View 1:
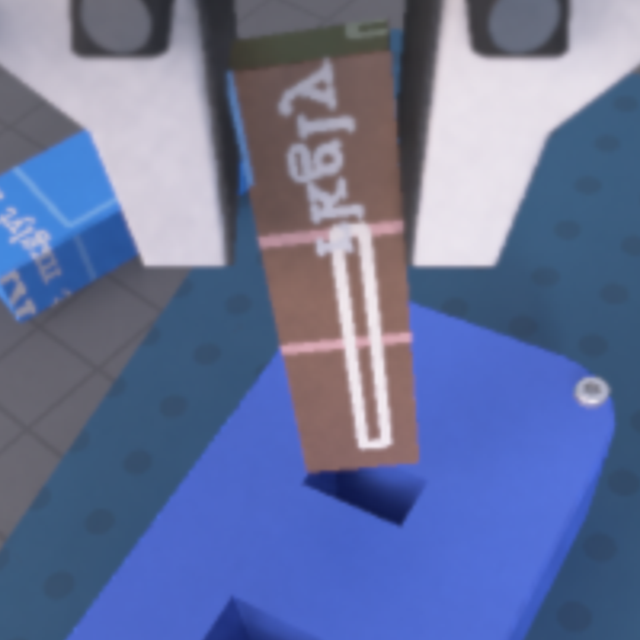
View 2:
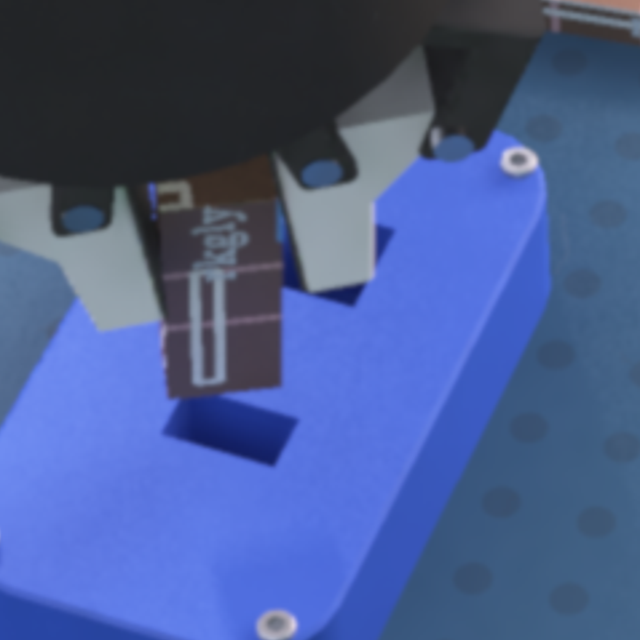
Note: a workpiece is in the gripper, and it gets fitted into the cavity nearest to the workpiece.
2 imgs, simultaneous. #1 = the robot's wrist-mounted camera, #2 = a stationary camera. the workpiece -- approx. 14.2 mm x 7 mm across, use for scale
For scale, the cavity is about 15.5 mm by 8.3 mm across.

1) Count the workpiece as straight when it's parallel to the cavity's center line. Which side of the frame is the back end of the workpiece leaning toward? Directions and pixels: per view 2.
Right
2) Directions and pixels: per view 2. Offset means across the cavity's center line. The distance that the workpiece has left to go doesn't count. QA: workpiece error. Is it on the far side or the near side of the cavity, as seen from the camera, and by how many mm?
Far side, 1 mm
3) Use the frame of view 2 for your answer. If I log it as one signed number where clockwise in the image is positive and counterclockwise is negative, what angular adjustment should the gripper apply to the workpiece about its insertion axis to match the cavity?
30.0°
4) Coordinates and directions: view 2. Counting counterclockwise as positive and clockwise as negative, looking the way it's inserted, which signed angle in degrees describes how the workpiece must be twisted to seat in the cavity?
-30.0°
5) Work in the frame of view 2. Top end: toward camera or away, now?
toward
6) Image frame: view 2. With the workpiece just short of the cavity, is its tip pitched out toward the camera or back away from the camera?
Back away from the camera
